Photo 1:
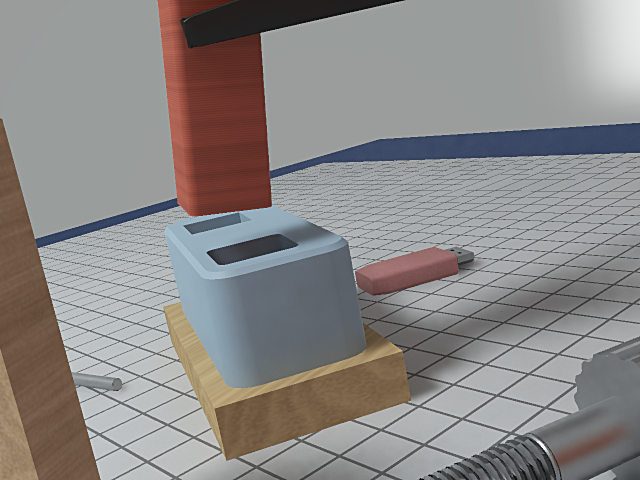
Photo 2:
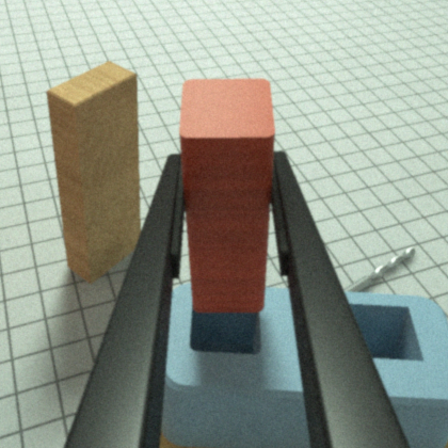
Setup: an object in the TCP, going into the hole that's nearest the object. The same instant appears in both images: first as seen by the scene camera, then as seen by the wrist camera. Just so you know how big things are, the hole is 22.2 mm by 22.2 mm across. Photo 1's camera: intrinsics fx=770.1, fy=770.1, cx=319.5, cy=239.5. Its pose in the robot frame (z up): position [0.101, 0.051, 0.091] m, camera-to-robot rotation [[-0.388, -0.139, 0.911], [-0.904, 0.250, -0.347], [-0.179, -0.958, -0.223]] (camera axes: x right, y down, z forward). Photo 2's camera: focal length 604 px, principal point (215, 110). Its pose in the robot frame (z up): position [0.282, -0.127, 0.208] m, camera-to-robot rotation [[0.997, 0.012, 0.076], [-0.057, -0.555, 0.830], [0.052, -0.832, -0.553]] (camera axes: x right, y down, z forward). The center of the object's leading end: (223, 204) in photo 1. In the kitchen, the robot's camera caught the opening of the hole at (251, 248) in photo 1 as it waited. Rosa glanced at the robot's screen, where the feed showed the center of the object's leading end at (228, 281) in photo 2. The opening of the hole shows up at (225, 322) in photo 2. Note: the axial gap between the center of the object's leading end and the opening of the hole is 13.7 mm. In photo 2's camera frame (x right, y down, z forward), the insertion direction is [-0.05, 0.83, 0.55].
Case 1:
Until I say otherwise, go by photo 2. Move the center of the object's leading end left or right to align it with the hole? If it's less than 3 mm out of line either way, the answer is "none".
none
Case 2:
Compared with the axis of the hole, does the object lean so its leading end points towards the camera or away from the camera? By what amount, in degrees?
7° away
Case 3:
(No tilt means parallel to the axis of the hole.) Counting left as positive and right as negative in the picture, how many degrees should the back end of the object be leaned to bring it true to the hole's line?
-3°
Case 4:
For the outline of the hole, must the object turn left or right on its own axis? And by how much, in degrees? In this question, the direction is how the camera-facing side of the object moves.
1° left
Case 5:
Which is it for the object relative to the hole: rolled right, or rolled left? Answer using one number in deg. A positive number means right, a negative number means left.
1
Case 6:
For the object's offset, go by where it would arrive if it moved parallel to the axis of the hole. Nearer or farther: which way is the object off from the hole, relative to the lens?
Farther
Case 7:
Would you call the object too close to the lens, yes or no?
No
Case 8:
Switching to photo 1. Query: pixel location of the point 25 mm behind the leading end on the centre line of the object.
(215, 110)
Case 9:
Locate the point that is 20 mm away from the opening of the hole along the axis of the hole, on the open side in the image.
(236, 177)
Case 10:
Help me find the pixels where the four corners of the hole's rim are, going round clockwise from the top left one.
(204, 251), (278, 233), (300, 245), (219, 266)
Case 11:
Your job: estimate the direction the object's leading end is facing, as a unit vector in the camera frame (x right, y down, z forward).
[0.05, 0.97, 0.25]
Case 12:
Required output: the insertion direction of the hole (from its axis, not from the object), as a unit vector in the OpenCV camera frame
[0.18, 0.96, 0.22]
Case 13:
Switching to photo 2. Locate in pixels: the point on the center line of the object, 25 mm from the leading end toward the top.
(227, 230)
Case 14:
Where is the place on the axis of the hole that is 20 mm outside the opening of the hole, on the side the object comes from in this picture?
(229, 279)
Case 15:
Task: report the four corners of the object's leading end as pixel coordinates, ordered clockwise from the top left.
(194, 252), (260, 252), (264, 312), (192, 312)
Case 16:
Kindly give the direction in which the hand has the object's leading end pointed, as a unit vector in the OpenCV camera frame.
[0.02, 0.76, 0.64]
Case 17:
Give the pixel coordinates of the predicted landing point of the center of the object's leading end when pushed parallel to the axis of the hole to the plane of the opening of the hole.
(225, 309)
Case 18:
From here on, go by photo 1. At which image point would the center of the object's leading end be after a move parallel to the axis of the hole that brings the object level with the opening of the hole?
(234, 253)
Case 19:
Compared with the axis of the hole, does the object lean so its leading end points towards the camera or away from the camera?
Away
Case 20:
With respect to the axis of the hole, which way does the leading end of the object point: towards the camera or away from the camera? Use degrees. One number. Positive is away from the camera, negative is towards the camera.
3
